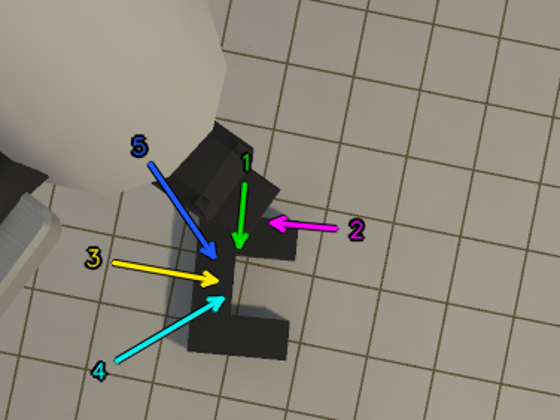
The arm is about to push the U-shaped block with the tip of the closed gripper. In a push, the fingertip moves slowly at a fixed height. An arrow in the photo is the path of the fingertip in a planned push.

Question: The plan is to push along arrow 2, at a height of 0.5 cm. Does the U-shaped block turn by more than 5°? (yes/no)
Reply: yes
